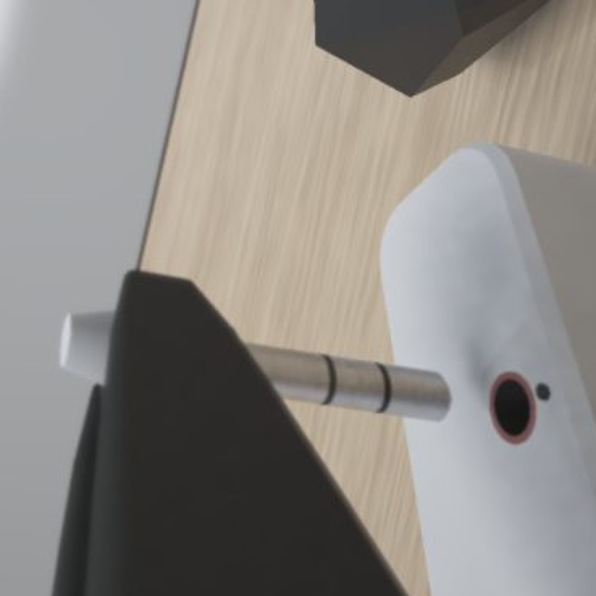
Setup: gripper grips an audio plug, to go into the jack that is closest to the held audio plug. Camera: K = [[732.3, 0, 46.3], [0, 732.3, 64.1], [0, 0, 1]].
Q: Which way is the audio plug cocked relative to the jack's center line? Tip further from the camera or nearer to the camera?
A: Further

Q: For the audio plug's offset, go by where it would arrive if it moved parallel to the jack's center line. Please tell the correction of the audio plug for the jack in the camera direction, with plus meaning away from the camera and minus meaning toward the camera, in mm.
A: -5.3 mm

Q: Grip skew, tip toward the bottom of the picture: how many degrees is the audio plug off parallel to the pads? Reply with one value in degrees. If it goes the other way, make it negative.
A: -1

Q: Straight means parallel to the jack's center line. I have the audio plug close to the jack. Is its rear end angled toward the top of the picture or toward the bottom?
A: Bottom

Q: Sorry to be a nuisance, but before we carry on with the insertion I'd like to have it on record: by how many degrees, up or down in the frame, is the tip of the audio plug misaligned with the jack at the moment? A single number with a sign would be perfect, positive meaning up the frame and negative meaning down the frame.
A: +4°

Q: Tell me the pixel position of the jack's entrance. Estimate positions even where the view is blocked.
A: (511, 407)

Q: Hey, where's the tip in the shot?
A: (441, 397)

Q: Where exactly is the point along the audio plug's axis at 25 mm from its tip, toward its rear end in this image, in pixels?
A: (263, 370)

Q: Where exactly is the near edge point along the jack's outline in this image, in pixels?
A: (531, 411)

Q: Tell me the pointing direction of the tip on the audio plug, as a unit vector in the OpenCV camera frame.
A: [0.98, 0.17, 0.07]

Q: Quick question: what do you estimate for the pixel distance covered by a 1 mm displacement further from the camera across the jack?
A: 5.5

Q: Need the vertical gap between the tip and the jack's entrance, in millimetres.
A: 6.1

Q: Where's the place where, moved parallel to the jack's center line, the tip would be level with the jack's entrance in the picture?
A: (484, 406)
